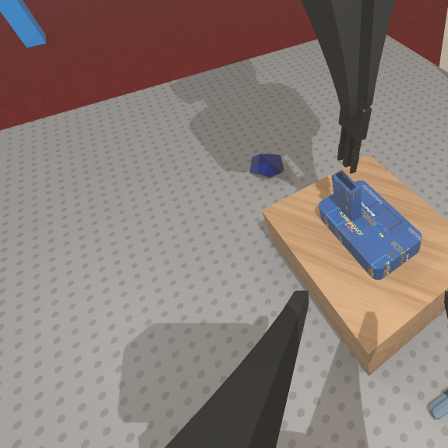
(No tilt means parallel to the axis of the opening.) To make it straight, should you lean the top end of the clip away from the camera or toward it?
toward
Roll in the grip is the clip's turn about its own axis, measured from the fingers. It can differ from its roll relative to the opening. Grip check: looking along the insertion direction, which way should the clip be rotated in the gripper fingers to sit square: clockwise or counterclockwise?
Counterclockwise
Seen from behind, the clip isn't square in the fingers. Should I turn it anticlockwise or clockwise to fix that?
anticlockwise
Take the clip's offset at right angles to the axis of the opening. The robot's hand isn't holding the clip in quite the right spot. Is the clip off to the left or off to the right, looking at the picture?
It's off to the right.
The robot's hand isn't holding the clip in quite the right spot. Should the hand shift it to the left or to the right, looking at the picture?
It should shift it to the left.
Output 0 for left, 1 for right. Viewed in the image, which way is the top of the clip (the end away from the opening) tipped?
1
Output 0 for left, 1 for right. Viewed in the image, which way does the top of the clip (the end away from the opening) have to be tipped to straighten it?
0
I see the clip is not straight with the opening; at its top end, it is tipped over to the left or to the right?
It is tipped to the right.
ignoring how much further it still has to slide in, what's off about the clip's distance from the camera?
it's too close
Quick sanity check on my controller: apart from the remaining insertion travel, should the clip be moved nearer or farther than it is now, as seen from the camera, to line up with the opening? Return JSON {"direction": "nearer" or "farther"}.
{"direction": "farther"}
